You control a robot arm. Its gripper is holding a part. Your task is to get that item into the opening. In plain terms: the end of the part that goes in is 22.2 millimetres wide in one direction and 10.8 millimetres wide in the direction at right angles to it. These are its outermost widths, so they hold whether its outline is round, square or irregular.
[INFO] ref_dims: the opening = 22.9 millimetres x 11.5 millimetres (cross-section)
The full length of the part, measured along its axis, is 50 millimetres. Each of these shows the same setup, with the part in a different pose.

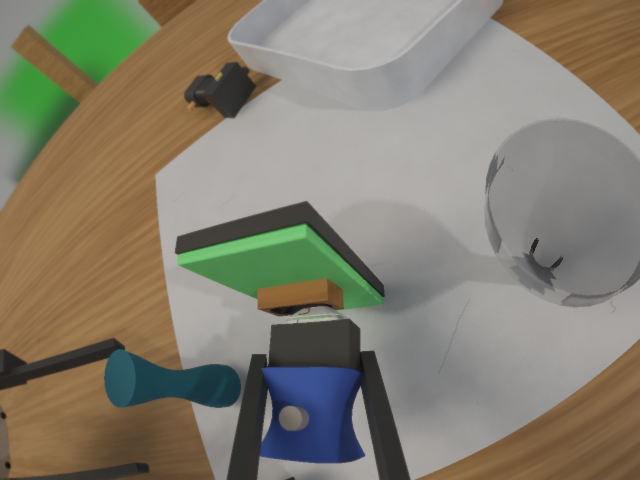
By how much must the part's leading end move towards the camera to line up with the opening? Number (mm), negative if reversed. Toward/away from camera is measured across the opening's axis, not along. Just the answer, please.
-2
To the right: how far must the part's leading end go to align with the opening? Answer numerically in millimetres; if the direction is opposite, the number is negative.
-5
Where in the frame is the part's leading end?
(316, 309)

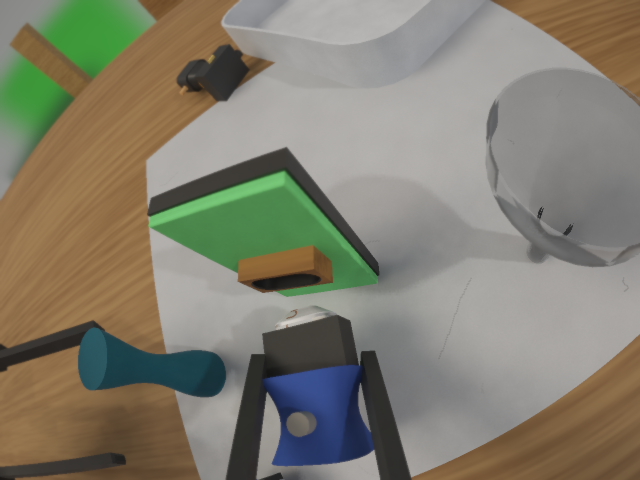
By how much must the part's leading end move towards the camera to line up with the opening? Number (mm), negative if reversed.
10
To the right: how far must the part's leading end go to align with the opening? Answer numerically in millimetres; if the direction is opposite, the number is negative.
-6
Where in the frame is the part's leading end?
(303, 309)

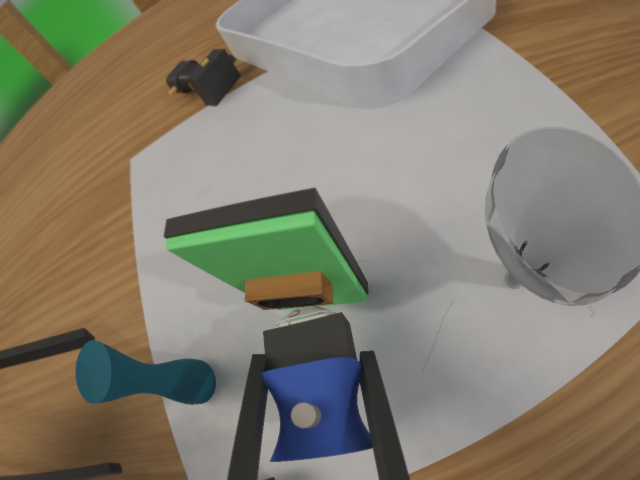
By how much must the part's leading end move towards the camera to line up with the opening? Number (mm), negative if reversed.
4
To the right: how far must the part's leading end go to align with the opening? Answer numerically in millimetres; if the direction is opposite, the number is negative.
-5
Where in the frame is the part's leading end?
(304, 310)

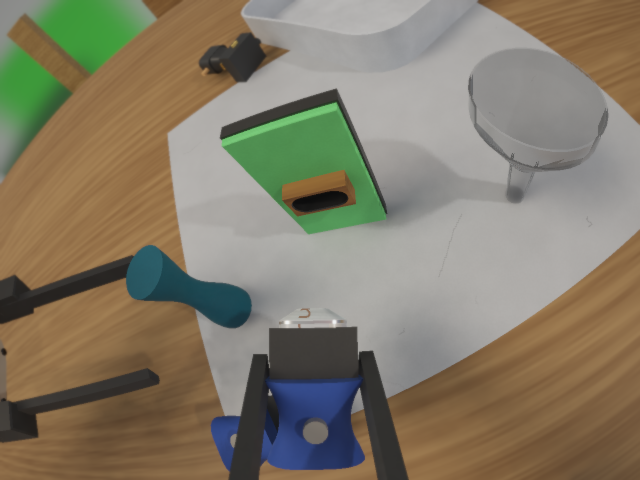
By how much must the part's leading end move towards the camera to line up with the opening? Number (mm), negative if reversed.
-8
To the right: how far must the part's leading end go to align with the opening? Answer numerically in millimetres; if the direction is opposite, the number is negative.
4
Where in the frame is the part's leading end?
(312, 308)

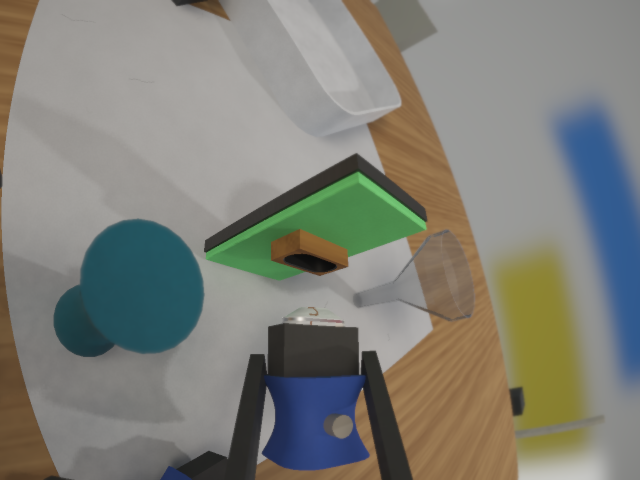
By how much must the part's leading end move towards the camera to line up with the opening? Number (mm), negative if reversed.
-7
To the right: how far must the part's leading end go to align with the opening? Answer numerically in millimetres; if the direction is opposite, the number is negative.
-1
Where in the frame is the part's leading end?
(313, 308)

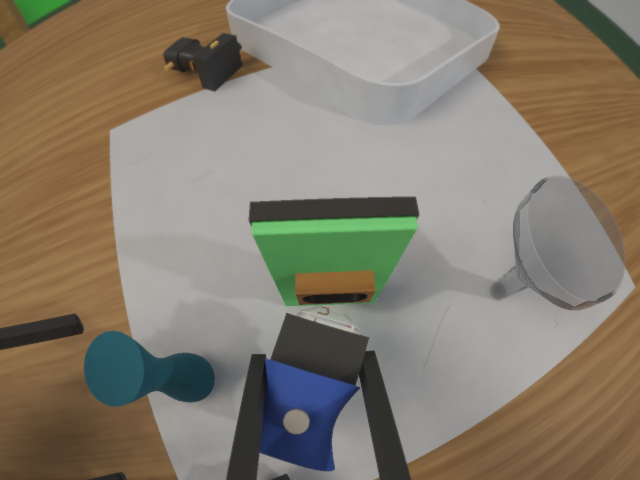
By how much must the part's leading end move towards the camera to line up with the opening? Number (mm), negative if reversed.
-3
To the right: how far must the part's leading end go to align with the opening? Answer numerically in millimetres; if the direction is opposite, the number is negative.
1
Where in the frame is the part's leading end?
(332, 311)

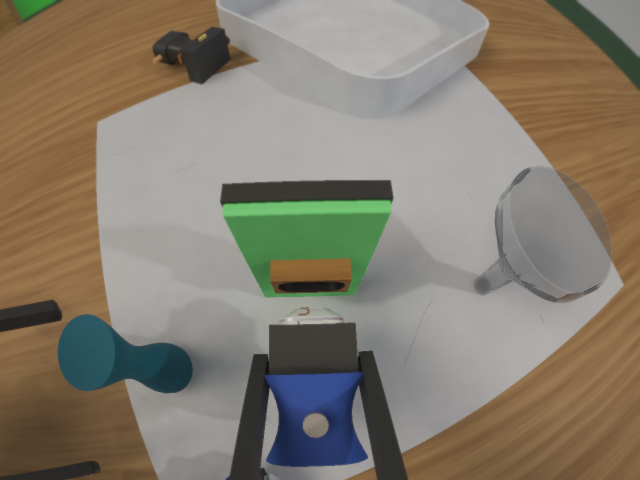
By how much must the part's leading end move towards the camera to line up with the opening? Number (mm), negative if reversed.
0
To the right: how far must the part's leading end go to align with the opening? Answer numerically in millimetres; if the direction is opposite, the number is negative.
0
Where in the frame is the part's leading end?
(311, 308)
